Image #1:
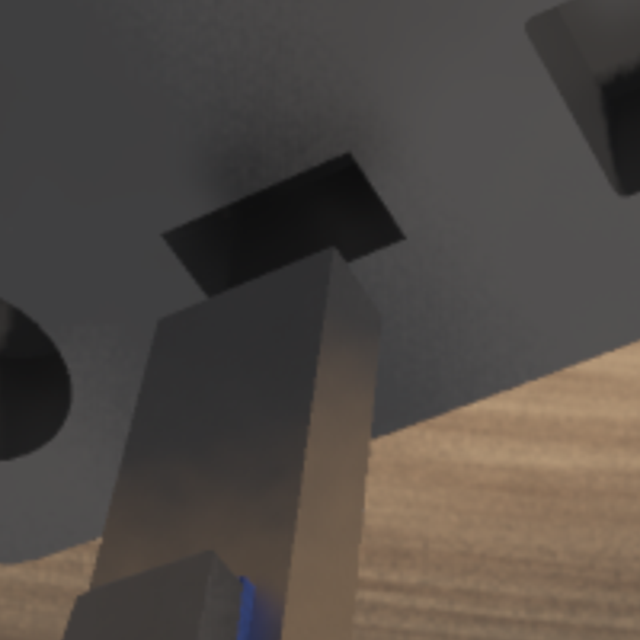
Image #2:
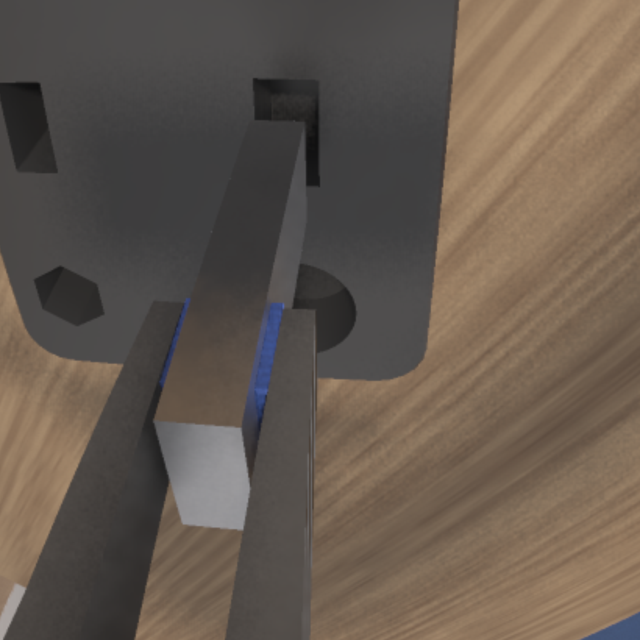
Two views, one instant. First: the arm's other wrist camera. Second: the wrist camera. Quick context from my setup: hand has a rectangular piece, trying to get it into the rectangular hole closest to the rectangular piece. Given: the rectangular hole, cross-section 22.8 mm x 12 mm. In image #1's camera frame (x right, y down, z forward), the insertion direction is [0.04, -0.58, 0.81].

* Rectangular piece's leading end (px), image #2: (279, 171)
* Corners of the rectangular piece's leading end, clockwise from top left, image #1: (158, 319), (334, 245), (381, 315), (208, 383)
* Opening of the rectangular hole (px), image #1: (282, 236)
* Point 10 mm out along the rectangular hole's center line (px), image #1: (271, 295)
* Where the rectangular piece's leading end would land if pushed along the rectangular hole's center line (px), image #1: (283, 238)
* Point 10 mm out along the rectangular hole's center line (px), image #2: (280, 162)
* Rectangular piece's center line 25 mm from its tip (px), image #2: (257, 262)
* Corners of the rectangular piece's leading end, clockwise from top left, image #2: (249, 120), (304, 121), (306, 220), (256, 218)
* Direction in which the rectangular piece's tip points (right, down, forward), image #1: [0.04, -0.58, 0.81]
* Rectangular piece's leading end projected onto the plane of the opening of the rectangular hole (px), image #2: (288, 134)
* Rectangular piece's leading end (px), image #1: (268, 317)
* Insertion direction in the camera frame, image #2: [0.03, -0.59, 0.81]
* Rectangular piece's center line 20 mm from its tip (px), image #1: (243, 460)
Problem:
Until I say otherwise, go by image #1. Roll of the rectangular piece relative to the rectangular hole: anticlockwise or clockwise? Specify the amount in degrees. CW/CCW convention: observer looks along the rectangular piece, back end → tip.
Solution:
0.0°
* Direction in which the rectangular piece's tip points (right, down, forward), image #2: [0.03, -0.59, 0.81]
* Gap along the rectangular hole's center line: 13.1 mm
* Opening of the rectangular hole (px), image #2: (287, 134)
